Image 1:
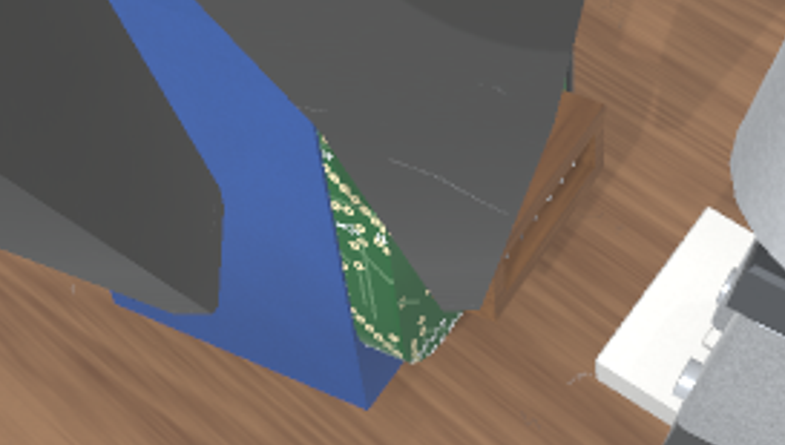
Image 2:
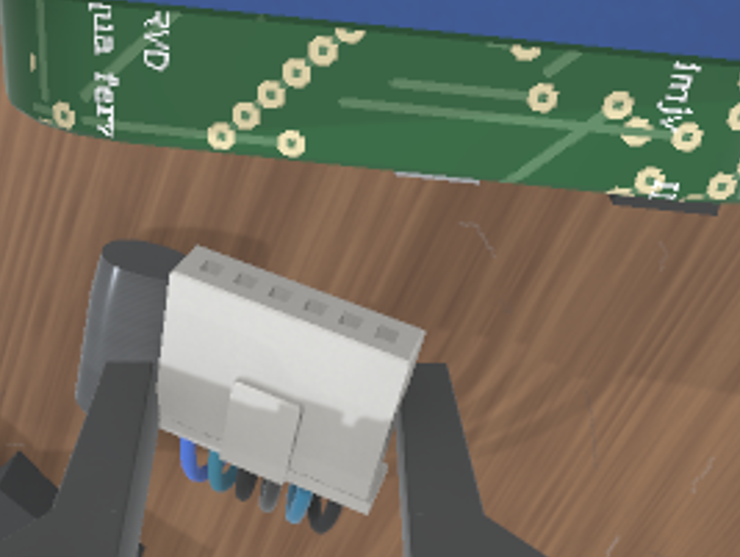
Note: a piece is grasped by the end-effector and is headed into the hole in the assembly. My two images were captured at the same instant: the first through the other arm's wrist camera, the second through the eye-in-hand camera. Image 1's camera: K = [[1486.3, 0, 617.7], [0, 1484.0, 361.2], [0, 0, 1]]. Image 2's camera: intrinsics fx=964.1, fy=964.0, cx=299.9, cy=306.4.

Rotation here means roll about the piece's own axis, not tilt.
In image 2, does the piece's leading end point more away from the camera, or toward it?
toward
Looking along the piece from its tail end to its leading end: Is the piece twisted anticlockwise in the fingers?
yes
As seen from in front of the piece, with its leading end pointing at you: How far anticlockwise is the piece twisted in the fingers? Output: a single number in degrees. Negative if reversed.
-20
